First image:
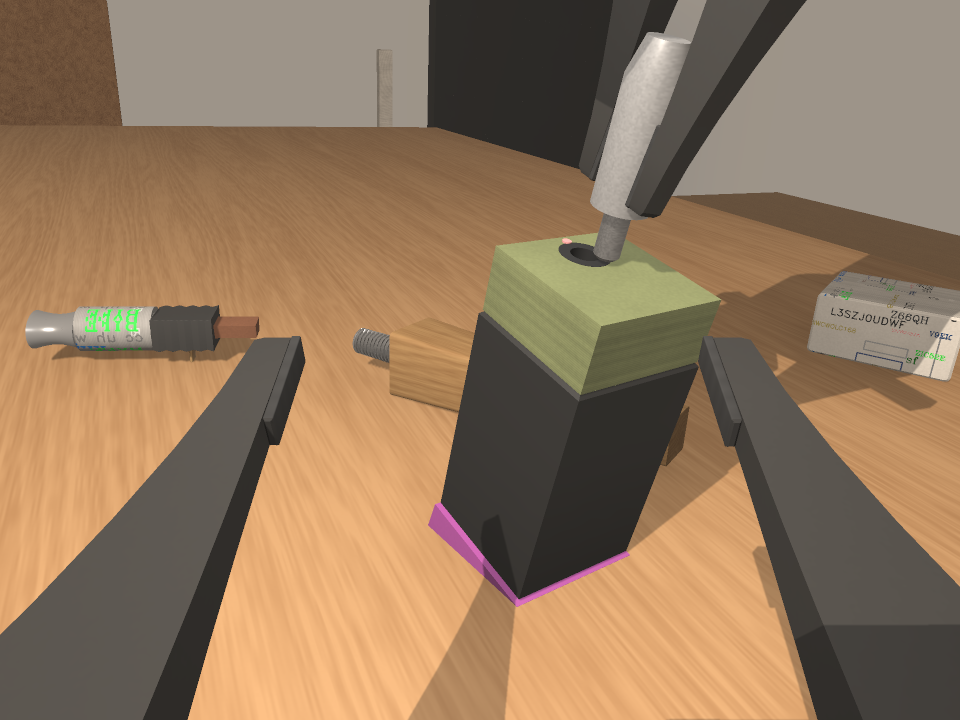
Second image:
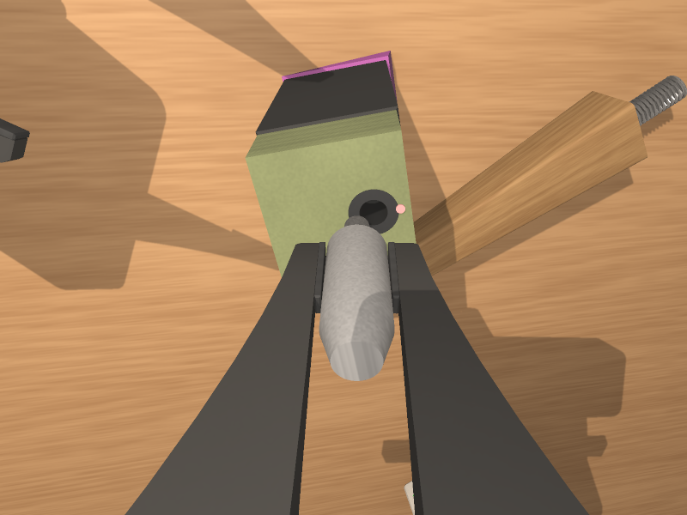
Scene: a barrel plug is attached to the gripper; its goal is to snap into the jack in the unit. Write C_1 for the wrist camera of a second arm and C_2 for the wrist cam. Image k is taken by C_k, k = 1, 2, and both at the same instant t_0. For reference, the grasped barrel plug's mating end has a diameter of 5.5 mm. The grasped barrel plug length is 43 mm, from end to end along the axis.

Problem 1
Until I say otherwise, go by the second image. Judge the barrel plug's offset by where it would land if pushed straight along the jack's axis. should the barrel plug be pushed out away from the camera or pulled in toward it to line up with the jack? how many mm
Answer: pulled in toward the camera, 2.4 mm
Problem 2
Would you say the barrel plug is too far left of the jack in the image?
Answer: Yes
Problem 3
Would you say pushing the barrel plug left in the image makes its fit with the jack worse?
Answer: Yes
